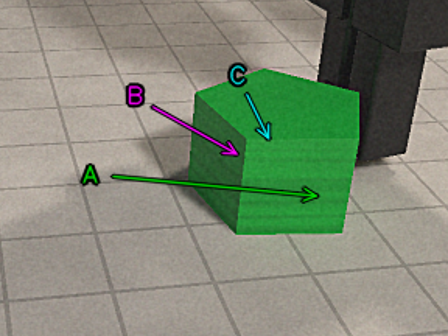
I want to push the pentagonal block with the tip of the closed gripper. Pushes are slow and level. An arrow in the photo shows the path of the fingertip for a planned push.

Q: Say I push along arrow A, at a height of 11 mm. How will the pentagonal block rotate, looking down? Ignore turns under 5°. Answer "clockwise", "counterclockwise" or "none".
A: counterclockwise
